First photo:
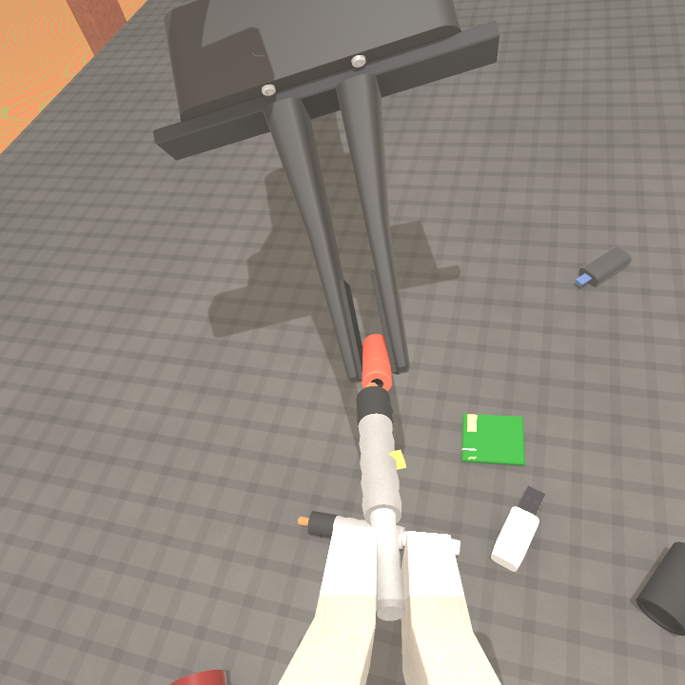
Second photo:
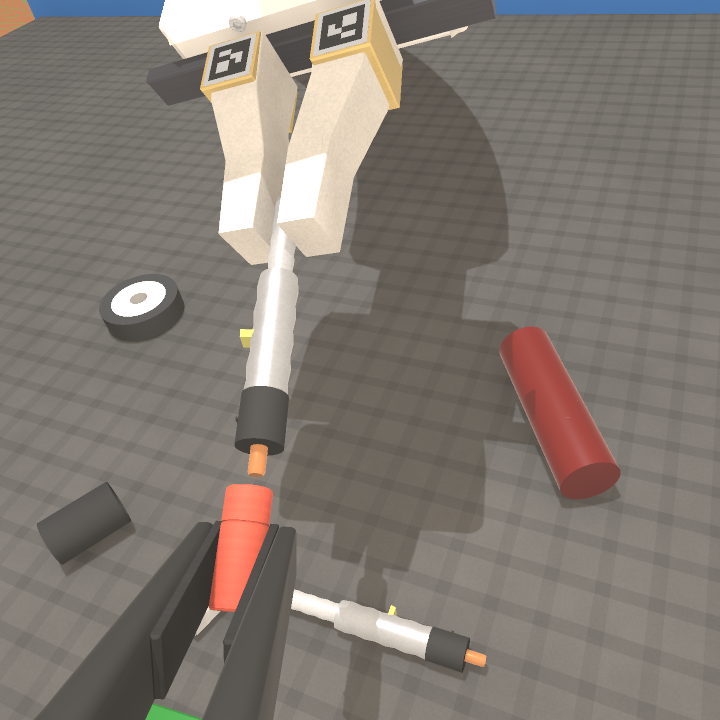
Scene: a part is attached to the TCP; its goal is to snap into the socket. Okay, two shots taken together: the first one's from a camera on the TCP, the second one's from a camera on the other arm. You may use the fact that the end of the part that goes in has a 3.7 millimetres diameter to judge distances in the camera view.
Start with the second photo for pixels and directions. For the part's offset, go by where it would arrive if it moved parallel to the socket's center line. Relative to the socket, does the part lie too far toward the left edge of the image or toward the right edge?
It lies too far toward the right edge.

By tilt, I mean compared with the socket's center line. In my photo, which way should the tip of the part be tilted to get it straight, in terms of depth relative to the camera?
Away from the camera

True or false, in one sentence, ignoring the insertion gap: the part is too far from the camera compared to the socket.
False, it is not too far from the camera.

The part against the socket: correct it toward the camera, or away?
away

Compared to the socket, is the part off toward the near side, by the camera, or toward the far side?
Toward the near side, 1.8 mm.
